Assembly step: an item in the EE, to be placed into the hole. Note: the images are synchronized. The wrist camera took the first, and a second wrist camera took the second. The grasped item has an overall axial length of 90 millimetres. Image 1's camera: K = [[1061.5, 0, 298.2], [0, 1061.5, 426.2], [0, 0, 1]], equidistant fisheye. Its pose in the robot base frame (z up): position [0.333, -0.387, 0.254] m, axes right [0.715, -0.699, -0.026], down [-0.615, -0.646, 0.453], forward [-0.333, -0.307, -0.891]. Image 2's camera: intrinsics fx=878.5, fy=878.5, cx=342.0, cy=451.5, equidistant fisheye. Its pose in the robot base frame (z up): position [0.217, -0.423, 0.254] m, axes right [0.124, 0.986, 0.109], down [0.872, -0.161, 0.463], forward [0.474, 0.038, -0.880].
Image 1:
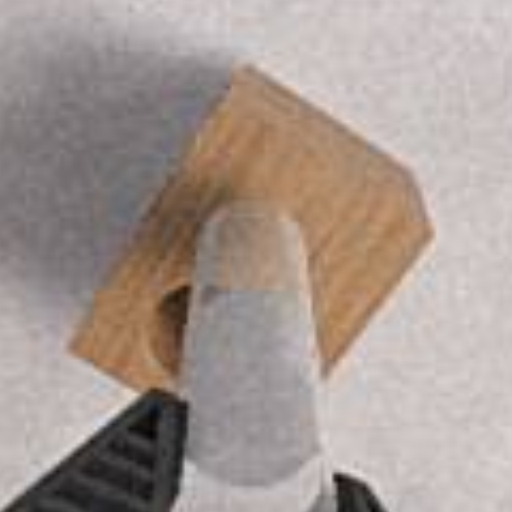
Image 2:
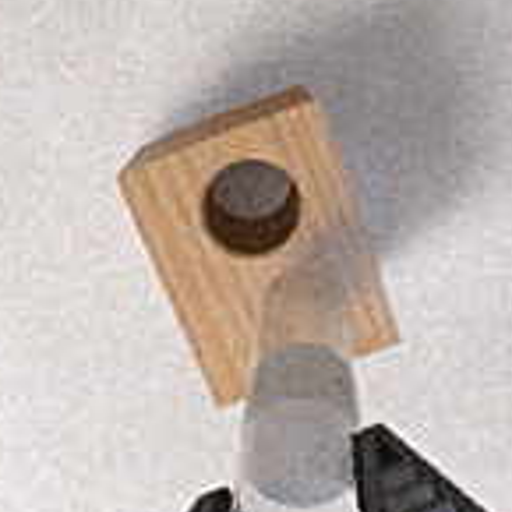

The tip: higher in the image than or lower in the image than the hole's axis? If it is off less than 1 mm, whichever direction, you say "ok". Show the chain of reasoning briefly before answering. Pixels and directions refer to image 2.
Tip at [302, 308], hole at [252, 207]
Gap along the axis ≈ 9.0 mm
Pushed straight in, it lands at [300, 297]
Its miss has a component of 91.1 px toward the bottom of the picture
Scale that way ≈ 4.13 px/mm
Offset = 91.1 / 4.13 = 22.1 mm
Answer: Lower

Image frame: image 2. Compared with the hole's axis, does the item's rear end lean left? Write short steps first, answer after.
Tip at [302, 308]
50 mm back along its center line: [302, 405]
If it were straight, that would be at [322, 398]
The difference has a component of 20.2 px left
At about 5.68 px/mm, that's 20.2 / 5.68 = 3.6 mm
Its rear end leans asin(3.6 / 50) = 4° that way, so its tip points right
Answer: Yes
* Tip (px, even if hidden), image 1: [250, 248]
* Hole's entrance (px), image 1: [201, 337]
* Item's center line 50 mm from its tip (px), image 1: [249, 364]
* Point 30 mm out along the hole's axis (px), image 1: [182, 400]
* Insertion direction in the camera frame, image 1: [0.03, -0.45, 0.89]
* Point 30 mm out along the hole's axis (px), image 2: [254, 238]
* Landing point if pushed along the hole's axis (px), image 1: [254, 235]

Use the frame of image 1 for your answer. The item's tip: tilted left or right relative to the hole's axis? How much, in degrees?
Left, 4°

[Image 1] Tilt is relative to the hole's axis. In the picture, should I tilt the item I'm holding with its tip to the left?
No
